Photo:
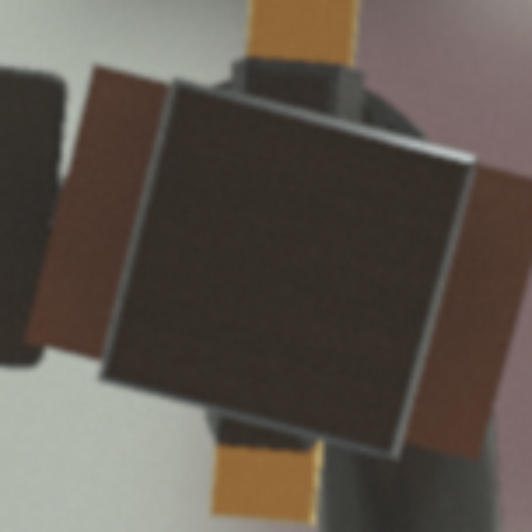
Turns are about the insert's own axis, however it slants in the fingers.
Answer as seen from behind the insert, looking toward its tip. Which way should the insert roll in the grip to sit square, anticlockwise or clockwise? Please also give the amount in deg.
clockwise, 10 deg

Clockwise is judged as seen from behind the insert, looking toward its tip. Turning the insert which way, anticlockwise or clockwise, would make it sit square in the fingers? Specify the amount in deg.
clockwise, 10 deg
